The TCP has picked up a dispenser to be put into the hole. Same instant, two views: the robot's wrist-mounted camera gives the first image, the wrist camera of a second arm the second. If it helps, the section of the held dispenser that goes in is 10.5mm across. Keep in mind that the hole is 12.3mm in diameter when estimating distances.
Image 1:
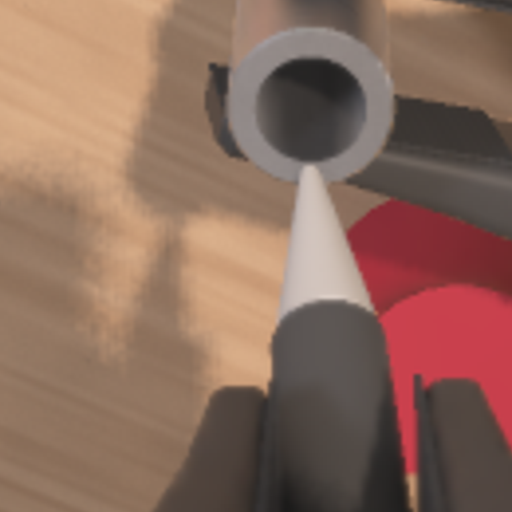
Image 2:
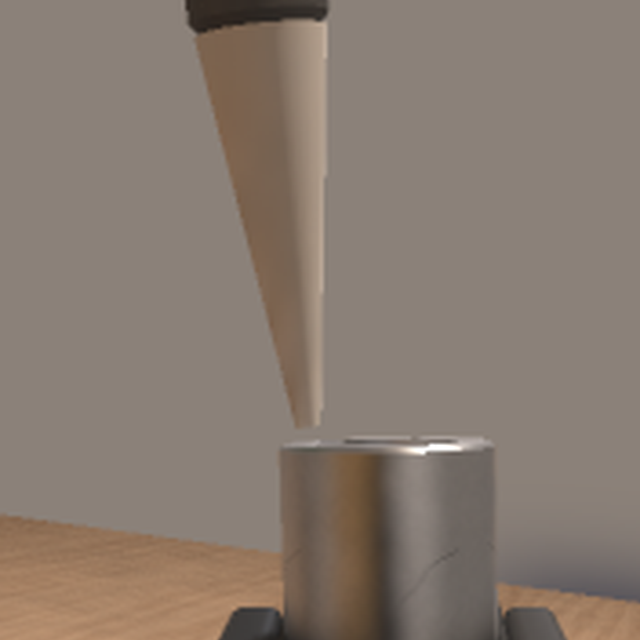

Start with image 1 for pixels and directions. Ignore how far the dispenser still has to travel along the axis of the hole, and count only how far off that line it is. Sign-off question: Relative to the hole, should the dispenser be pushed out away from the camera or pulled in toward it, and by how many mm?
In toward the camera, 6.8 mm
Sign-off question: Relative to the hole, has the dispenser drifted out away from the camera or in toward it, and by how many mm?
Out away from the camera, 6.8 mm
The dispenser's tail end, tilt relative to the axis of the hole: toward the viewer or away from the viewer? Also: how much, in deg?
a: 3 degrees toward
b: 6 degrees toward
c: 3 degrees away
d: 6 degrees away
d
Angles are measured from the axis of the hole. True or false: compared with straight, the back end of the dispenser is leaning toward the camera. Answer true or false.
false
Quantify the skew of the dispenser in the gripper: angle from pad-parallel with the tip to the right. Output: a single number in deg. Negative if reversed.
-3
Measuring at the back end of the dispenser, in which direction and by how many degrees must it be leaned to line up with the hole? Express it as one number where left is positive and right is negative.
+3°
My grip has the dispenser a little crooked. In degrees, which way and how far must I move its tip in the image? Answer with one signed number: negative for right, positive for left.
-3°
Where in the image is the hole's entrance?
(310, 110)
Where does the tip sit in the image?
(310, 173)
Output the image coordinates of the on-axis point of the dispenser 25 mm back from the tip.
(324, 303)
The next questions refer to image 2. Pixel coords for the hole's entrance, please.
(387, 442)
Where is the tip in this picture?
(308, 426)
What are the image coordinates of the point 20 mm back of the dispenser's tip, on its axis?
(278, 179)
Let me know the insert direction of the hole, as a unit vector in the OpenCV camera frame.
[0.02, 0.98, 0.17]
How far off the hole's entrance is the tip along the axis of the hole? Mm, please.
1.5 mm
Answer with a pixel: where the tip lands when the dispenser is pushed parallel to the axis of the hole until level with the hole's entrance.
(308, 444)
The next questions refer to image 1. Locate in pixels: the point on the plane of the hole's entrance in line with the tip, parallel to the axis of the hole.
(310, 167)
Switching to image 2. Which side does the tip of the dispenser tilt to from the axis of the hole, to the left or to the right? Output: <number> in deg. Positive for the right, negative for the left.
+5
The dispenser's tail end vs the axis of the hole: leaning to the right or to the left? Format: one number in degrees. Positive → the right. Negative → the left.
-5
